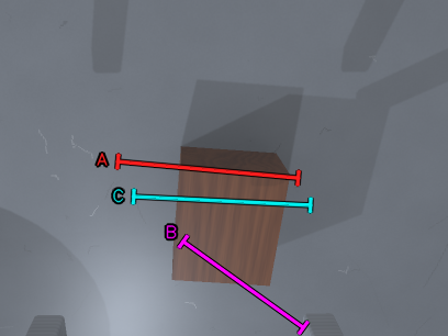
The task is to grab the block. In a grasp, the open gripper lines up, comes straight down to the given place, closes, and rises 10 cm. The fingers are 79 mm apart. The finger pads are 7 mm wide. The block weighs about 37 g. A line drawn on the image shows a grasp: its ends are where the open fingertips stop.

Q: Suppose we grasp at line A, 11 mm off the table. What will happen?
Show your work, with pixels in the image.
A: Open fingertips: (117, 161) and (298, 178)
Way in: clear.
The fingers overlap it by 16 mm from their tips.
Width at the pads: 44 mm
Once gripped, the pads press on it head-on.
Weight: about 37 g
Center of mass: (224, 215), 20 mm horizontally from the middle of where it's gripped
The pads can hold that.
Answer: It's held firmly, and lifts cleanly.
